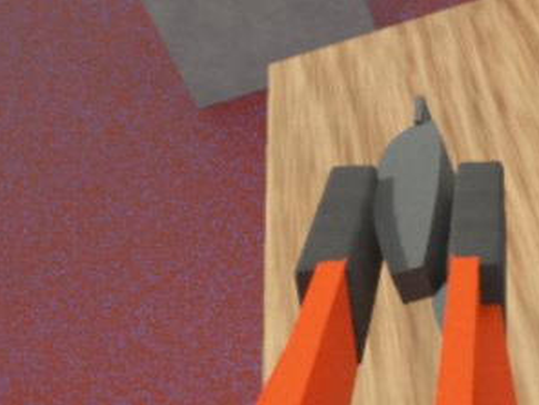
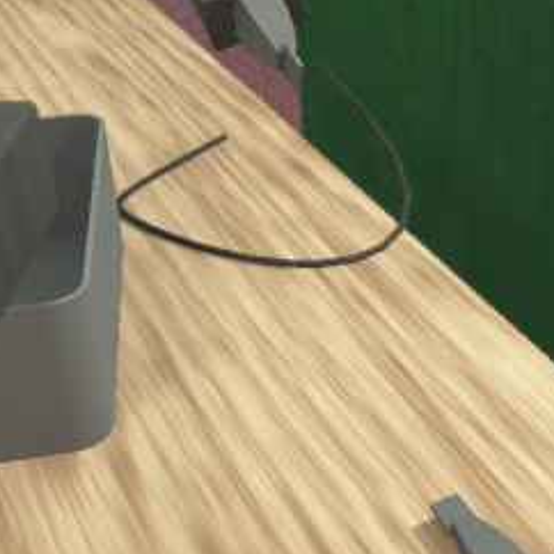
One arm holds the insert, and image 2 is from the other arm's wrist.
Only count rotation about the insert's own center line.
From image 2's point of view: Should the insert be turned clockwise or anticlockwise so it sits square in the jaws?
Anticlockwise
